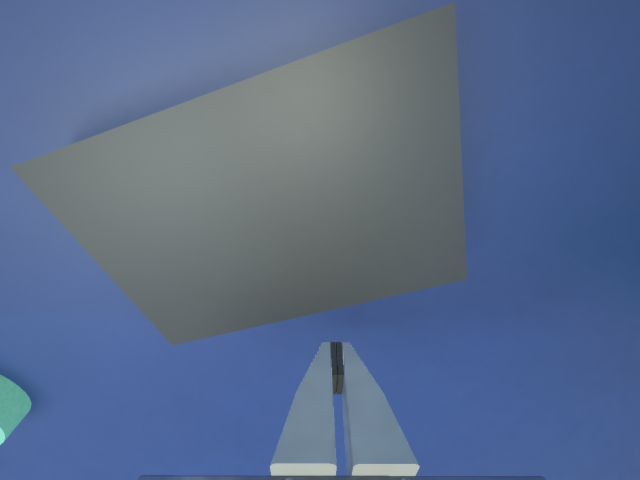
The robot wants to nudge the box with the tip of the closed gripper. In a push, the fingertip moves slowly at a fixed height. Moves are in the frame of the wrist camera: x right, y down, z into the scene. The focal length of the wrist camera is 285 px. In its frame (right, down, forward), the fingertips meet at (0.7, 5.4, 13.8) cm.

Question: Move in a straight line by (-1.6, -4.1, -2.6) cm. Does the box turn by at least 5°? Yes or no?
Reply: No
